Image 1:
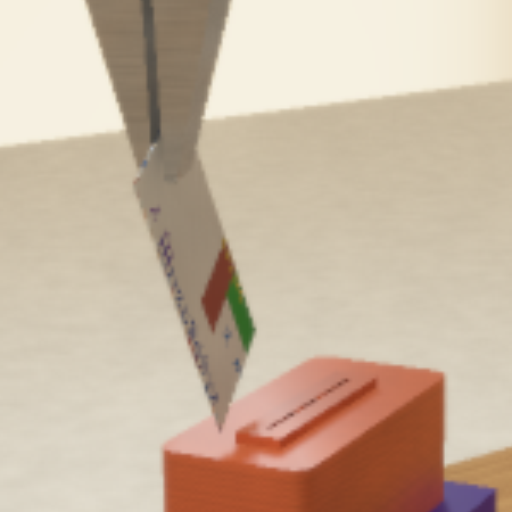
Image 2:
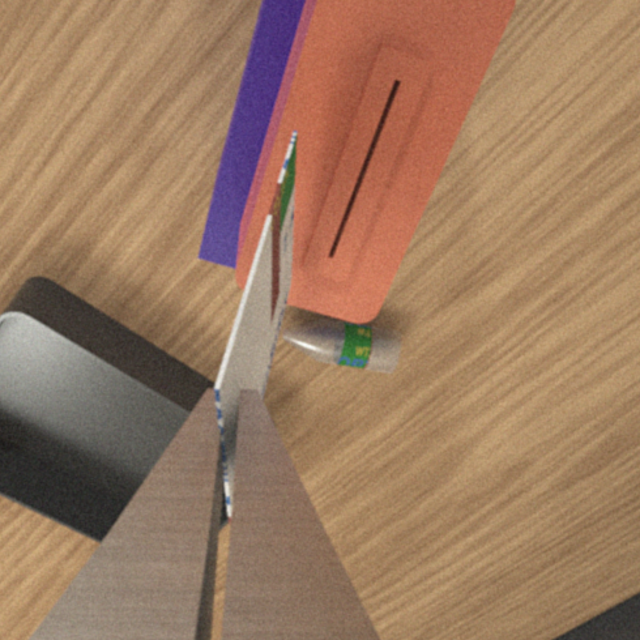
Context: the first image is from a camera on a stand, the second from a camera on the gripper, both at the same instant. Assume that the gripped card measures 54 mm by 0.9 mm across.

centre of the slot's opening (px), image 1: (309, 403)
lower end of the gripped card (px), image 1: (238, 379)
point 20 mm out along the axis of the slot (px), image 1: (308, 342)
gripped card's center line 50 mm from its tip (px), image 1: (192, 243)
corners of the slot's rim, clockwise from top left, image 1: (266, 427), (344, 379), (349, 380), (271, 428)
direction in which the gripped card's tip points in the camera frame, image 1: [0.23, 0.83, 0.52]
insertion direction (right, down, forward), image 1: [0.00, 0.96, 0.26]
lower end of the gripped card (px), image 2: (292, 215)
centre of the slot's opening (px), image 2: (361, 175)
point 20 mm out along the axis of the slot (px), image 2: (370, 197)
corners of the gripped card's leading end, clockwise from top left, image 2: (293, 135), (297, 135), (291, 280), (288, 279)
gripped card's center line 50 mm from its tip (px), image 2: (258, 341)
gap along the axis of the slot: 9.8 mm
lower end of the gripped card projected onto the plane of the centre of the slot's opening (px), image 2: (291, 204)
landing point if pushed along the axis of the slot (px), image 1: (239, 409)
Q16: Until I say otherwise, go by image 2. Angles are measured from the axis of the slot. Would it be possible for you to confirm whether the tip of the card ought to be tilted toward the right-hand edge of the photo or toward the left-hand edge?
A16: It ought to be tilted toward the left-hand edge.
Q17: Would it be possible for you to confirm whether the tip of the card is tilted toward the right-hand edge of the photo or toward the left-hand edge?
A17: It is tilted toward the right-hand edge.
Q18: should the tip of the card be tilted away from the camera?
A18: yes
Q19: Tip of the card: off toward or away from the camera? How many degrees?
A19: Toward, 15°
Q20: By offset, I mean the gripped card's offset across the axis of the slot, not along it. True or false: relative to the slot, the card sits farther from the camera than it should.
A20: True
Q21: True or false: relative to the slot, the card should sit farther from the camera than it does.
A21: False
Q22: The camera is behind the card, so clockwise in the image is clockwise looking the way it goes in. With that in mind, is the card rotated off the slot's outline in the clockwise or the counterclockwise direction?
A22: It's rotated off in the counterclockwise direction.
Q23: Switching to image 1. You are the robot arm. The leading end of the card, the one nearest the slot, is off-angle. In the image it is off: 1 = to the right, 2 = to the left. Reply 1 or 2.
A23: 1
